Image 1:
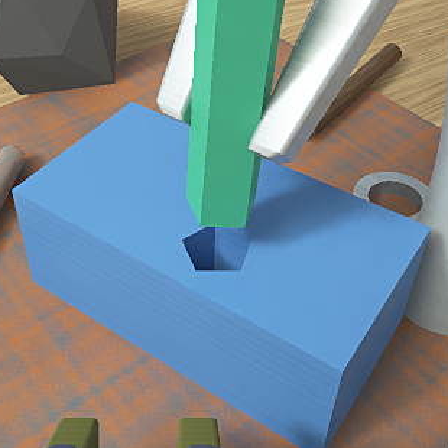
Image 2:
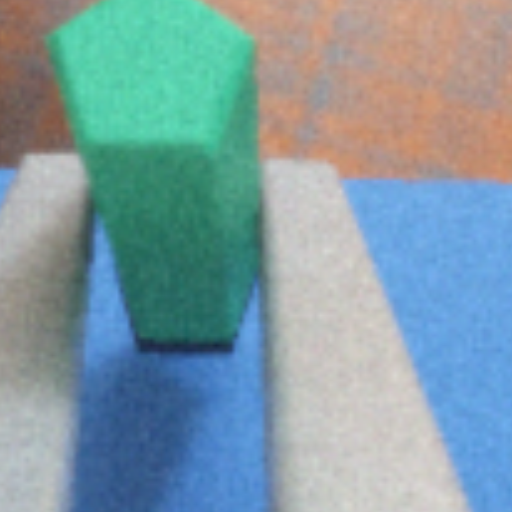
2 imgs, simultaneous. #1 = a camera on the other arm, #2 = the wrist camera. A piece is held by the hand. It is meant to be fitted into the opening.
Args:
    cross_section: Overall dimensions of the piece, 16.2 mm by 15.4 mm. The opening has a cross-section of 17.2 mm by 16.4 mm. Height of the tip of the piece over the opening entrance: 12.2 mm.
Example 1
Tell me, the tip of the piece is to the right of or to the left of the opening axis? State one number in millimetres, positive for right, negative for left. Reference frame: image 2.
0.1

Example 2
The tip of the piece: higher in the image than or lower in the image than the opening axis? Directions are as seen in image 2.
lower

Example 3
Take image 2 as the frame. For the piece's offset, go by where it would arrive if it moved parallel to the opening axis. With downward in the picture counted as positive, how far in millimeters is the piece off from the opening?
+1.3 mm

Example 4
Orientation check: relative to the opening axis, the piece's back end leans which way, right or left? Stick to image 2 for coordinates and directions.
left
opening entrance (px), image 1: [217, 247]
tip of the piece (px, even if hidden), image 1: [220, 208]
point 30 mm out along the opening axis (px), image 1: [220, 151]
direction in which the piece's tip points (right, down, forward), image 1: [-0.04, 0.74, 0.67]
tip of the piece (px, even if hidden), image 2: [188, 279]
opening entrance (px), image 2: [186, 291]
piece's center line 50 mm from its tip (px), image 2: [163, 148]
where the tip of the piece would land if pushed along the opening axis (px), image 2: [186, 302]
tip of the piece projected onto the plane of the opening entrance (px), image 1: [219, 244]
